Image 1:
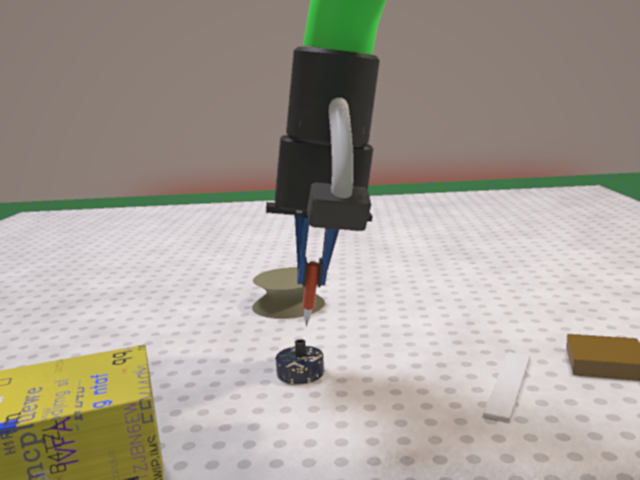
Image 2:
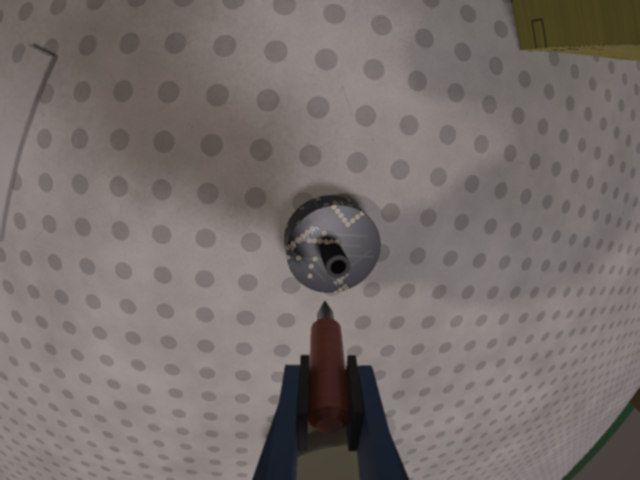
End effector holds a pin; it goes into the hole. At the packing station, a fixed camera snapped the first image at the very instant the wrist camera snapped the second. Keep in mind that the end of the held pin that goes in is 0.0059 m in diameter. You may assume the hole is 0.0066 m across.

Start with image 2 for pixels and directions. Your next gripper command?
Tilt the pin's tail end 8° to the right and 5° further from the camera, pivoting on its leading end. Move the pin 9.8 mm to the right and 7.1 mm nearer to the camera. Then slide it straight in.

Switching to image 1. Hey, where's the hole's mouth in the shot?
(300, 341)

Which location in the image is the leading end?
(306, 326)

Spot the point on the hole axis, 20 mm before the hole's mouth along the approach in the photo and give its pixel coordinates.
(298, 319)

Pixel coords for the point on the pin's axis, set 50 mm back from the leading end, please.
(312, 272)

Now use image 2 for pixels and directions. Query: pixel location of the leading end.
(324, 301)

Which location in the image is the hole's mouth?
(338, 267)

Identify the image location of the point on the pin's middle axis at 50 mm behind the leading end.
(328, 399)

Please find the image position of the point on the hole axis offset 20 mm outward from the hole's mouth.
(350, 293)

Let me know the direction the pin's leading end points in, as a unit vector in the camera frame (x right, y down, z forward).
[-0.01, -0.35, 0.94]

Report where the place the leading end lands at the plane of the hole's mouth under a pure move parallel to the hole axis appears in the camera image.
(321, 290)

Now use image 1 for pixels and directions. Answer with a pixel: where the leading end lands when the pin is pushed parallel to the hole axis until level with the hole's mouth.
(306, 335)
